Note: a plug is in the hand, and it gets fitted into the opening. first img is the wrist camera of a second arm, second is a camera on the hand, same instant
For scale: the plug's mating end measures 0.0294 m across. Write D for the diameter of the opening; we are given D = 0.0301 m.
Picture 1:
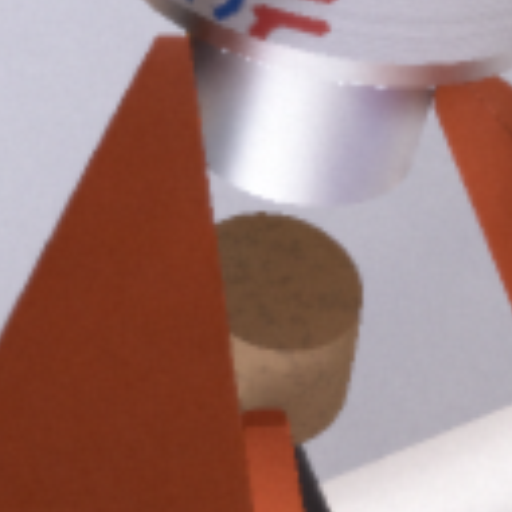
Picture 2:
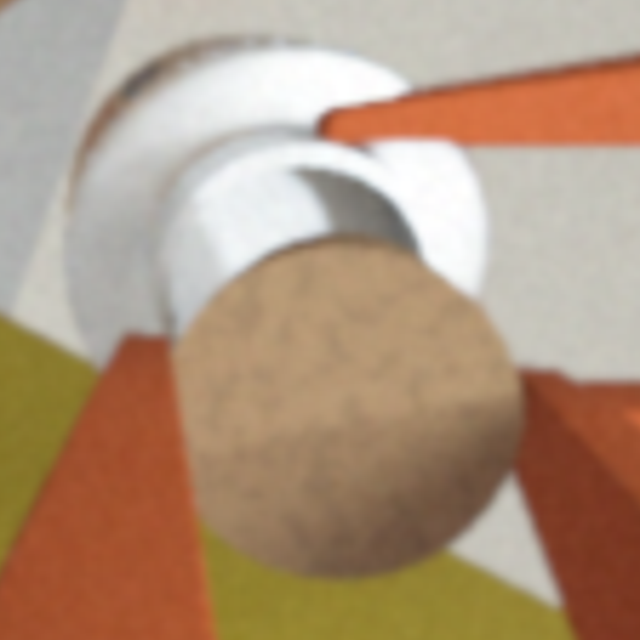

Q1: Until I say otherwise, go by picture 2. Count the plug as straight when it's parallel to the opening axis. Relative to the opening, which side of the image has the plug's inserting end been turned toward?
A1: Right

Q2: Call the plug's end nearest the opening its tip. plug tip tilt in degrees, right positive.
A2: 8

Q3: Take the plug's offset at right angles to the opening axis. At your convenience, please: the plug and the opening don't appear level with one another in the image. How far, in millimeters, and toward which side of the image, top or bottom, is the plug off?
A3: Toward the bottom, 2.5 mm

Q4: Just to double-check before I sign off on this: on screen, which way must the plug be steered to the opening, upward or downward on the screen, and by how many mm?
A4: Upward, 2.5 mm

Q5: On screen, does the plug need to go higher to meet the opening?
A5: Yes
